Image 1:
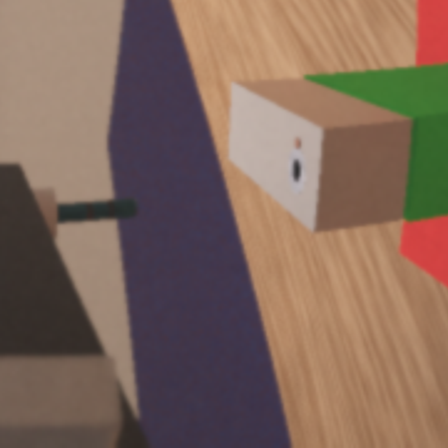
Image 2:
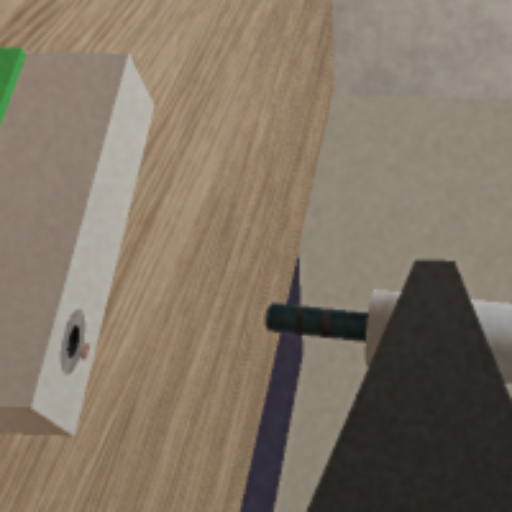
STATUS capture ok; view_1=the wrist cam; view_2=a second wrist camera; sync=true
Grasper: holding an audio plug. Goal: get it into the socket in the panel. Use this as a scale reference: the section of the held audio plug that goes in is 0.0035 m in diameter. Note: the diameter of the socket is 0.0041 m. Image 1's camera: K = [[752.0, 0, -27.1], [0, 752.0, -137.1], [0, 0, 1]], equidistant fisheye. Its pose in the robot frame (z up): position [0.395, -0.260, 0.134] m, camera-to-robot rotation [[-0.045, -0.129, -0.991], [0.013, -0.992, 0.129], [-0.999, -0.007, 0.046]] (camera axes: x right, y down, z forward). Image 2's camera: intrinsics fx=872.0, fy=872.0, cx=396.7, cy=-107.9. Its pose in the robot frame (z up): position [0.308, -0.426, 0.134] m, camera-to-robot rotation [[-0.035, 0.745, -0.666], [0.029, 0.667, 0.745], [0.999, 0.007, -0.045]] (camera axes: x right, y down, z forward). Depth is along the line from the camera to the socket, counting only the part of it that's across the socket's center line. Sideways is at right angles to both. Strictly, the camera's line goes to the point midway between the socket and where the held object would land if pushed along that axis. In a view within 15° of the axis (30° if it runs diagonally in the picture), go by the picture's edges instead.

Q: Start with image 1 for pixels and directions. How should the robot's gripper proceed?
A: Swing the audio plug's tail end 3 degrees toward the top of the picture and 4 degrees away from the viewer, pivoting on its tip. Move the audio plug 0.0045 m toward the top of the picture and 0.0040 m toward the viewer. Then guide it straight in.
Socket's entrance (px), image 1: [296, 170]
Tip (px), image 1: [136, 207]
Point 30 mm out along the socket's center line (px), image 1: [124, 181]
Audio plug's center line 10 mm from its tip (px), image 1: [77, 212]
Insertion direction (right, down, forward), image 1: [1.00, 0.01, -0.05]
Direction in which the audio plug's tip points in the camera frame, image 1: [1.00, -0.01, 0.04]
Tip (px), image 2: [267, 316]
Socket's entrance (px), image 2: [73, 341]
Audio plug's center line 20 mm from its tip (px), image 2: [416, 333]
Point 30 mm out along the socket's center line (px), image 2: [289, 348]
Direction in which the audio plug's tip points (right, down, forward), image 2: [-0.99, -0.05, 0.12]
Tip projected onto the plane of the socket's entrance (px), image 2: [65, 310]
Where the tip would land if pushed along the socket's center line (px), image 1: [289, 197]
